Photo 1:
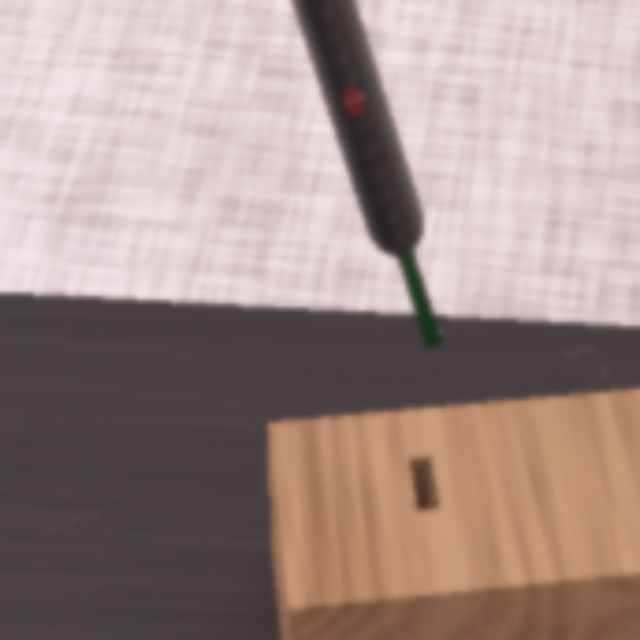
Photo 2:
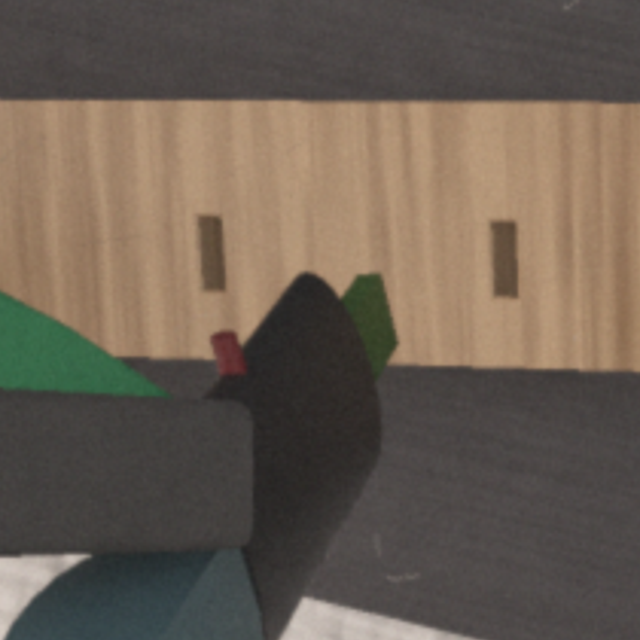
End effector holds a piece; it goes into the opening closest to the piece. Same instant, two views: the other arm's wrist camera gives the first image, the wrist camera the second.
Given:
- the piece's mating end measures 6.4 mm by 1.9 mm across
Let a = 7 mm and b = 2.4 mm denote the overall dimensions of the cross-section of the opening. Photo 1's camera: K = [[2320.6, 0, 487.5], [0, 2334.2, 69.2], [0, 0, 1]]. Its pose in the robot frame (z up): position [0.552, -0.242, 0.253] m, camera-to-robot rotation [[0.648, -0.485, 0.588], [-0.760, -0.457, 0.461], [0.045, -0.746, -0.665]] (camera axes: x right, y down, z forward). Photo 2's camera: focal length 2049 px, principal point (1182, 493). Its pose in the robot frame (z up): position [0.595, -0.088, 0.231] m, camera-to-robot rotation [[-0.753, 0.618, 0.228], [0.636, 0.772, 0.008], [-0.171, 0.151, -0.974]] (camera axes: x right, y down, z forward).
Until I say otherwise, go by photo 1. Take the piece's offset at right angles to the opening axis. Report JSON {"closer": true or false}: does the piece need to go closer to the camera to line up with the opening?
{"closer": true}
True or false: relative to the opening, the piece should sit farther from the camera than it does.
False
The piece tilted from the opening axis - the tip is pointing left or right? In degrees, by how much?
right, 18 deg
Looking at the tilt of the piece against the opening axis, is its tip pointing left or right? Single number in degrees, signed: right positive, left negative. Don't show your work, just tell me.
18
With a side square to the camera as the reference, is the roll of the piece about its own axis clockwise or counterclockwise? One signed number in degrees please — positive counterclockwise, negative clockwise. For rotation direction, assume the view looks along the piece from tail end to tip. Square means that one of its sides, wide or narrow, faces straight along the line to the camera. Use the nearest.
-1
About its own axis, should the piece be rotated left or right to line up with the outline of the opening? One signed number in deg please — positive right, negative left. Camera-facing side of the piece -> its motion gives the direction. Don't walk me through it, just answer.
-3
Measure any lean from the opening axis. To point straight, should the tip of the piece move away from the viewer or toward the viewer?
away
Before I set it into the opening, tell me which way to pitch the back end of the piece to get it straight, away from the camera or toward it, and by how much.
Toward the camera by 17°
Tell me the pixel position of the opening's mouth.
(424, 482)
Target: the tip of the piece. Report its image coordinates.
(431, 332)
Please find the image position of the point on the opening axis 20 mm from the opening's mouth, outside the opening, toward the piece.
(429, 357)
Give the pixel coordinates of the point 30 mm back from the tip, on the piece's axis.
(347, 73)
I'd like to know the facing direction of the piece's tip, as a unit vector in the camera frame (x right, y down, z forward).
[0.26, 0.88, 0.40]
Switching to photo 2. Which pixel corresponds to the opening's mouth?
(503, 259)
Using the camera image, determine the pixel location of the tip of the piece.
(379, 308)
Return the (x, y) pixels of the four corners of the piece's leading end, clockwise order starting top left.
(358, 273), (381, 271), (399, 342), (376, 344)
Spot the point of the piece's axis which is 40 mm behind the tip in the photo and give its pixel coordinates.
(226, 545)
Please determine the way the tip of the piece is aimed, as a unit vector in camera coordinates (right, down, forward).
[-0.09, -0.47, 0.88]
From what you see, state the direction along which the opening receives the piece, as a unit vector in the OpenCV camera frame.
[0.17, -0.15, 0.97]
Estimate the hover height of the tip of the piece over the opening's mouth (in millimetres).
20.0 mm
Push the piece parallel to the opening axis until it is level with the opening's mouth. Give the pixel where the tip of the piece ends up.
(498, 294)
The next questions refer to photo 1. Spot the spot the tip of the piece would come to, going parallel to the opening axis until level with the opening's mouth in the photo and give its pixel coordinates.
(425, 457)
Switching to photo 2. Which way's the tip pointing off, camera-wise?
Away from the camera.
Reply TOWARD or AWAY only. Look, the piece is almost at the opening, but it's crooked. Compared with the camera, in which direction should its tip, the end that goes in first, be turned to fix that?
TOWARD
